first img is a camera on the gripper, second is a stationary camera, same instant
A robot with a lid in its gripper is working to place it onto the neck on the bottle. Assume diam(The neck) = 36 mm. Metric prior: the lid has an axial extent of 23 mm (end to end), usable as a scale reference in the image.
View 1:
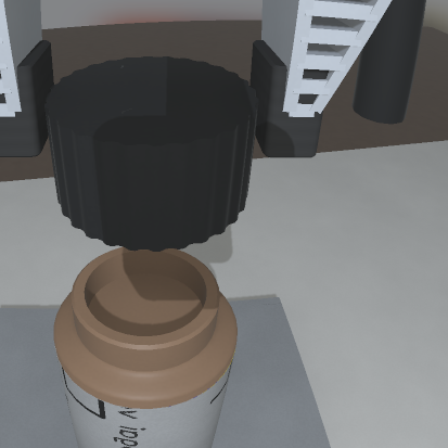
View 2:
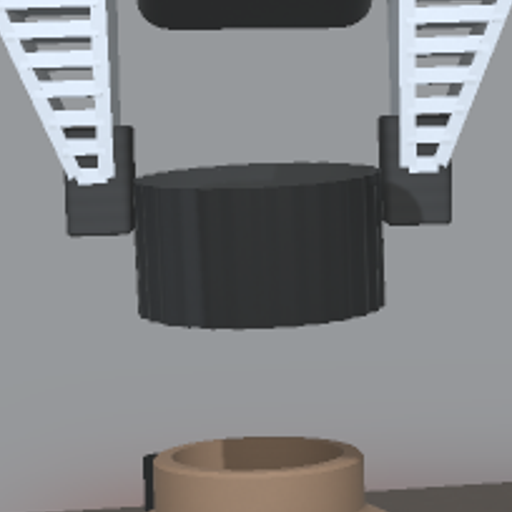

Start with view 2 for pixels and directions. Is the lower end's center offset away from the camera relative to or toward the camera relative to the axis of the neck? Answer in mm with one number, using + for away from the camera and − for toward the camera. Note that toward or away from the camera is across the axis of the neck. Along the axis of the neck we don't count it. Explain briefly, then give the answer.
View 2: lower end at (261,307), neck at (257,453)
View 1: lower end at (152,186), neck at (145,289)
Let g be the gap along the axis, d the offset away from view 2's camera, and s the offset to the right in view 2
s ≈ 1.5 mm
In view 2 it looks 25.2 mm out along the axis: 0.98 g + 0.18 d = 25.2
In view 1 it looks 23.0 mm out along the axis: 0.71 g + 0.71 d - 0.01 s = 23.0
Solving: g = 24.2 mm, d = 8.2 mm
Answer: 8.2
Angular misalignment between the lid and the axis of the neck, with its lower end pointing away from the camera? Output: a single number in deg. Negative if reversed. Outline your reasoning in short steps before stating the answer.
If it were straight, the lid would be seen about 84° from end-on
It's seen about 81° from end-on
Its back end leans 84 - 81 = 3° toward the camera, so its lower end points away from the camera
Answer: 3
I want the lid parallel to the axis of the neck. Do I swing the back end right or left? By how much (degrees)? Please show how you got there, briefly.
Lower end at (261,307)
20 mm back along its center line: (256,192)
If it were straight, that would be at (257,192)
The difference has a component of 0.9 px left
At about 5.84 px/mm, that's 0.9 / 5.84 = 0.2 mm
Its back end leans asin(0.2 / 20) = 1° that way, so its lower end points right
Answer: right, 1 deg
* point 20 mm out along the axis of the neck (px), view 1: (145,223)
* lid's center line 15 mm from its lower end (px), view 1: (151,127)
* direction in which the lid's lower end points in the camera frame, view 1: [0.04, 0.84, 0.54]
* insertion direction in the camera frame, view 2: [0.04, 0.99, 0.13]
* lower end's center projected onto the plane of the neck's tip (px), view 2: (266,445)
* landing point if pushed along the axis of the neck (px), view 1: (151,266)
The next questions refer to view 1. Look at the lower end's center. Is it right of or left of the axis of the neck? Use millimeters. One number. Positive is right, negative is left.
1.5
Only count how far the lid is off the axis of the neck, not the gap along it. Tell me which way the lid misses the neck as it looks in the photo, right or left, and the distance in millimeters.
Right, 1.5 millimeters
